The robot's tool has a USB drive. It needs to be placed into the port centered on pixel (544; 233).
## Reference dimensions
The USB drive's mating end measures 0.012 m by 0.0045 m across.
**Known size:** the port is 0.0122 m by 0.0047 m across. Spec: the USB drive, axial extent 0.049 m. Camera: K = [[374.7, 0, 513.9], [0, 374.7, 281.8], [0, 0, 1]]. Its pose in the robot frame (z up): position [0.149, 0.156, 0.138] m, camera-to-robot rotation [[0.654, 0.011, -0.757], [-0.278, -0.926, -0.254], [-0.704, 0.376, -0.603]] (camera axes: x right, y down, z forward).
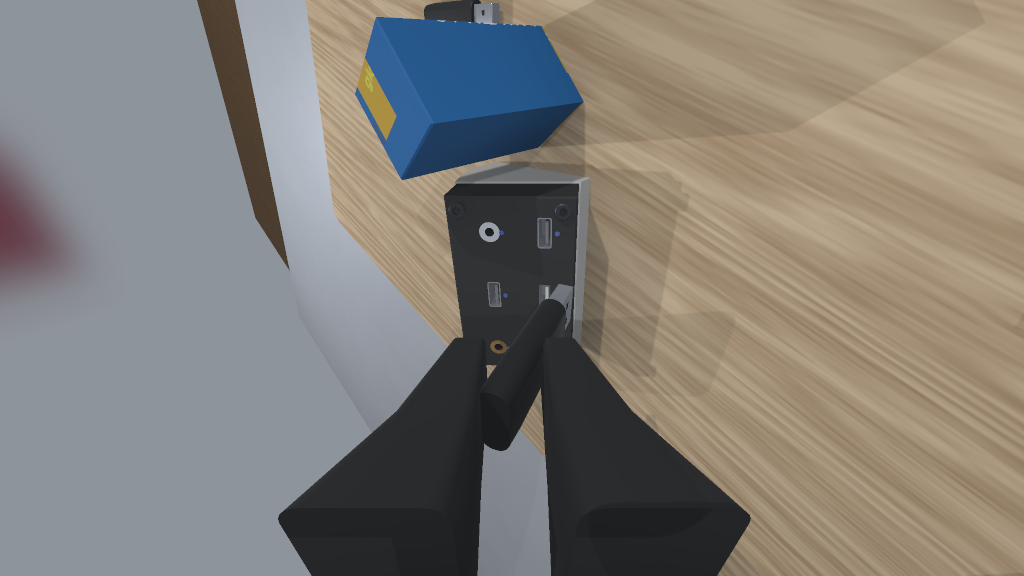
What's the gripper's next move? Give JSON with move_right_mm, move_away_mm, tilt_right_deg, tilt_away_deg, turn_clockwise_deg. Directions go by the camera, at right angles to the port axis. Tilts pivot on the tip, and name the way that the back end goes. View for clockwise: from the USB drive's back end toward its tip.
{"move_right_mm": -10.5, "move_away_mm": -1.2, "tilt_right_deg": 14, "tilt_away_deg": 0, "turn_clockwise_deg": -3}
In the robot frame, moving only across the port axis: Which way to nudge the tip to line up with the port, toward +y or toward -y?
+y
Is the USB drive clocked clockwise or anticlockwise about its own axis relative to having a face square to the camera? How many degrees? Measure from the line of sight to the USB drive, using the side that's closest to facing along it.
21.7 degrees anticlockwise
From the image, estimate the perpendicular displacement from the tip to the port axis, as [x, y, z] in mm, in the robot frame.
[-7.0, 5.2, 6.0]
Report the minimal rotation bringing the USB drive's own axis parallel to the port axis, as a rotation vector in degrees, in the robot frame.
[6, 12, -1]
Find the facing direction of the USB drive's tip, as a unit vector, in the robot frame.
[-0.36, 0.09, -0.93]
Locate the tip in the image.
[564, 302]
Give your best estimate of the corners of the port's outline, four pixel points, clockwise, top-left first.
[538, 219], [550, 219], [550, 247], [539, 247]
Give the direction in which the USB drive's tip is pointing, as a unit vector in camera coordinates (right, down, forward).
[0.39, -0.43, 0.81]
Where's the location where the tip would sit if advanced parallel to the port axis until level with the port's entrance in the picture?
[569, 239]
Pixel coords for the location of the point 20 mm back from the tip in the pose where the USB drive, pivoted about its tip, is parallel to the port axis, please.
[560, 345]
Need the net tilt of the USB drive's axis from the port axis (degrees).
14.0
